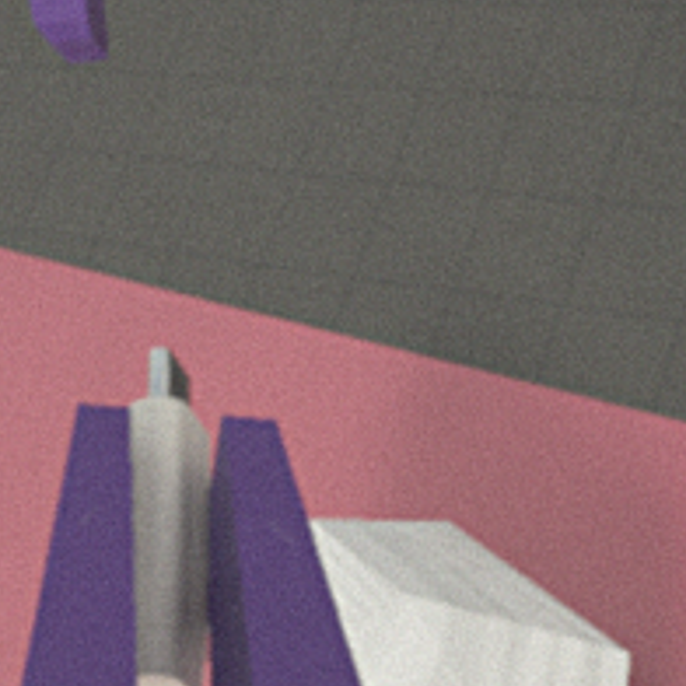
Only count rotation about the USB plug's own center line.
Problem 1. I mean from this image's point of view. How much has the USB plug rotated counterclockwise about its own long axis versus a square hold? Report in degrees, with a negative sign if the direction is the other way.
26
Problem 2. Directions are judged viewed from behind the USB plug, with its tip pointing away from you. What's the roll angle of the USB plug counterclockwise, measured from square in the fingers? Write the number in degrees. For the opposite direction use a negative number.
26
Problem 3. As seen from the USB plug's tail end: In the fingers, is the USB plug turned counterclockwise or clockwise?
Counterclockwise
